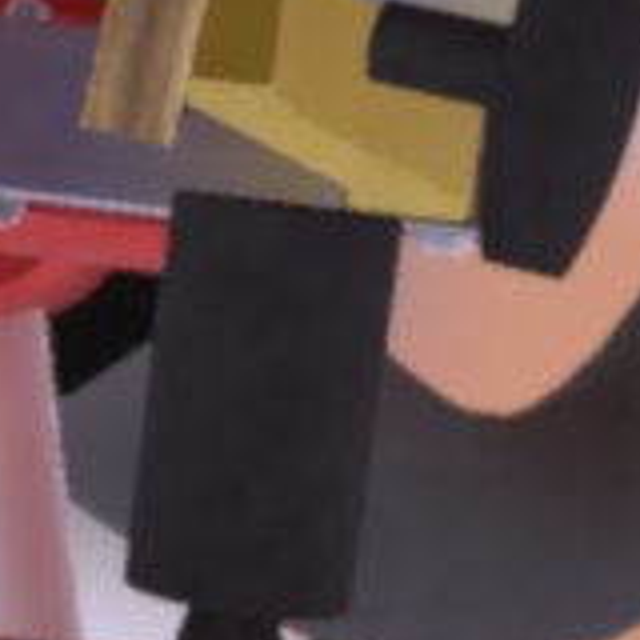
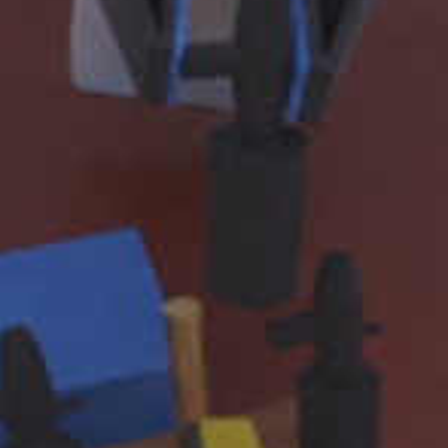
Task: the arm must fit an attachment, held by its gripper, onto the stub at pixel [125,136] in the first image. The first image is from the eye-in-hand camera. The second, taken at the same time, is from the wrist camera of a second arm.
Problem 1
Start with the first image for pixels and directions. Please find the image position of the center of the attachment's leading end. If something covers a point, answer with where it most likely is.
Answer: (288, 203)
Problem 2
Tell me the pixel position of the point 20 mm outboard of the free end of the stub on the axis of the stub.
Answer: (52, 446)
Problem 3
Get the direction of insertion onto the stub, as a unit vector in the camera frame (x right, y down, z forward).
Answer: [0.23, -0.97, -0.11]
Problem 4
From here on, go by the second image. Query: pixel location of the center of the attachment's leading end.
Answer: (251, 287)
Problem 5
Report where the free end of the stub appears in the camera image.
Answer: (182, 307)
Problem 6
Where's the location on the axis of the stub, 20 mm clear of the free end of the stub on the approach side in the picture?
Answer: (169, 187)
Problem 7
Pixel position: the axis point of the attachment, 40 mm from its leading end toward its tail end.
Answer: (262, 32)
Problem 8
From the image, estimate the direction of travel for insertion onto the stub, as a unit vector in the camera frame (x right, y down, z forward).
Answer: [0.12, 0.87, 0.48]
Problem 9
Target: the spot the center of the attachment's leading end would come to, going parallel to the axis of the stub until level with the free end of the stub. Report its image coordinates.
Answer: (251, 297)
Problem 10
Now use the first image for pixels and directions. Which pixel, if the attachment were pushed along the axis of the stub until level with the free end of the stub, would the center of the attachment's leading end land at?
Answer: (295, 177)
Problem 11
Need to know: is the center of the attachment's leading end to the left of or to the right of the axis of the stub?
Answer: right
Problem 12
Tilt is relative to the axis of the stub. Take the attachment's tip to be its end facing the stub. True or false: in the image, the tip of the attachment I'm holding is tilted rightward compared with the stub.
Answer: False
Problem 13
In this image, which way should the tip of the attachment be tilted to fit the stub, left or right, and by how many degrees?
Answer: Right, 6 degrees
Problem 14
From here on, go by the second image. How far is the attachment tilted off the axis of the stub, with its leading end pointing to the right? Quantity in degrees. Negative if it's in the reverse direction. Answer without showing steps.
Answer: -6
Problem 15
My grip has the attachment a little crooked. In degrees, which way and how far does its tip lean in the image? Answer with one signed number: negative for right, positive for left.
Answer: 6°
